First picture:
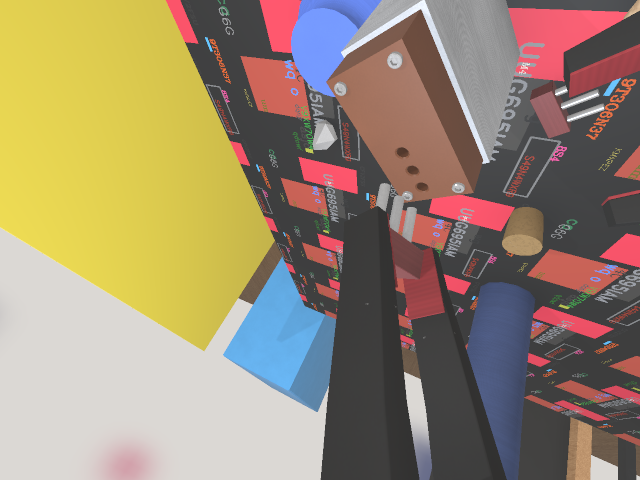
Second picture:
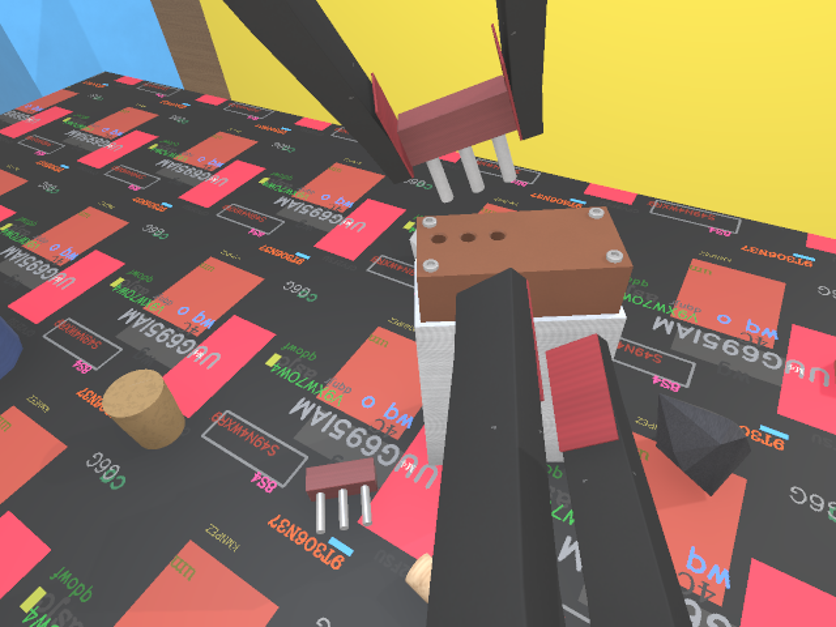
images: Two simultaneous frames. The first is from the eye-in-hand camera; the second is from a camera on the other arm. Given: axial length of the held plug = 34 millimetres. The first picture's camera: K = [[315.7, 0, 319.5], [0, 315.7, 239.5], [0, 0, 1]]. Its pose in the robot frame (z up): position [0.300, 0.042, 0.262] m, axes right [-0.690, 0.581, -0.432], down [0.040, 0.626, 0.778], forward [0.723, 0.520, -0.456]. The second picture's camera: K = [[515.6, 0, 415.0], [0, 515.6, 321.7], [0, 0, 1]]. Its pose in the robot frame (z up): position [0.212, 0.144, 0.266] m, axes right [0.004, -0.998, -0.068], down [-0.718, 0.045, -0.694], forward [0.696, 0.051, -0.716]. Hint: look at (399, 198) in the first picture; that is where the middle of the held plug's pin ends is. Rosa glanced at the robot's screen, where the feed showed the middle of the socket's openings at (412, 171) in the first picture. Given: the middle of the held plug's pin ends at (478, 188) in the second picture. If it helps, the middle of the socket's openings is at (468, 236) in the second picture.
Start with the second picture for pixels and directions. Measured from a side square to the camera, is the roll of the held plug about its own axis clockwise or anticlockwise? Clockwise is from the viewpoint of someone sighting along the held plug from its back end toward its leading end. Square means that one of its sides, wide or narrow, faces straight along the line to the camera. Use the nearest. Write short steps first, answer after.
Across its leading end, its midline runs from (442, 200) to (515, 176)
Square to the camera, that would run from (442, 202) to (515, 174)
So it's rolled about 5° clockwise
So: Clockwise
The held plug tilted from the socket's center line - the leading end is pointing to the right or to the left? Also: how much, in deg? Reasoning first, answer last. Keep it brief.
Leading end at (478, 188)
30 mm back along its center line: (453, 114)
If it were straight, that would be at (480, 108)
The difference has a component of 26.7 px to the left
At about 3.04 px/mm, that's 26.7 / 3.04 = 8.8 mm
Its back end leans asin(8.8 / 30) = 17° that way, so its leading end points to the right
So: Right, 17°
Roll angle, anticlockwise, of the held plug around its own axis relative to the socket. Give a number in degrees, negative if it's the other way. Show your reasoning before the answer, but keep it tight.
Across its leading end, its midline runs from (442, 200) to (515, 176)
Matched to the socket, that would run from (442, 200) to (515, 176)
So it's rolled about 0°
So: 0
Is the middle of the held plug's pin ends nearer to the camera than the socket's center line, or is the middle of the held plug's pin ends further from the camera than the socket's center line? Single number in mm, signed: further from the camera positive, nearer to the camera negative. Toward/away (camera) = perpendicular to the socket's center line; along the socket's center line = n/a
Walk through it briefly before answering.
The second picture: leading end at (478, 188), socket at (468, 236)
The first picture: leading end at (399, 198), socket at (412, 171)
Let g be the gap along the axis, d the offset away from the second picture's camera, and s the offset to the right in the second picture
s ≈ 3.7 mm
In the second picture it looks 17.4 mm out along the axis: 0.8 g + 0.6 d - 0.01 s = 17.4
In the first picture it looks -0.6 mm across the axis (right is positive): -0.79 d - 0.62 s = -0.6
Solving: g = 23.4 mm, d = -2.1 mm
So: -2.1
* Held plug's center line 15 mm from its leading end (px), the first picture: (393, 227)
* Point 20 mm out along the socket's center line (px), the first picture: (400, 198)
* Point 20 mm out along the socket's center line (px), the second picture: (468, 193)
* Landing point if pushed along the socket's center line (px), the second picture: (477, 239)
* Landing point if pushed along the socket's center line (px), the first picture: (413, 165)
